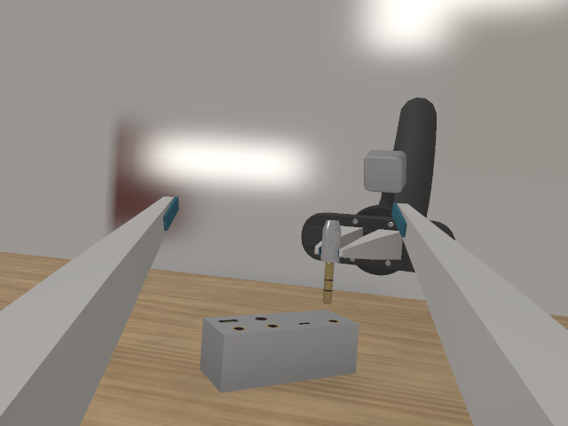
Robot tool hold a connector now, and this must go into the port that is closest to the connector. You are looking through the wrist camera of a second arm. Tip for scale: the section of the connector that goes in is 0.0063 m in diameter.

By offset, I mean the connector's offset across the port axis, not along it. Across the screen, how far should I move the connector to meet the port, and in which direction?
5 mm to the right
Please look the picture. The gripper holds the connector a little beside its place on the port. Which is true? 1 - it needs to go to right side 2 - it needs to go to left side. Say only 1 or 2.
1
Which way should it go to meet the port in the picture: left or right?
Right
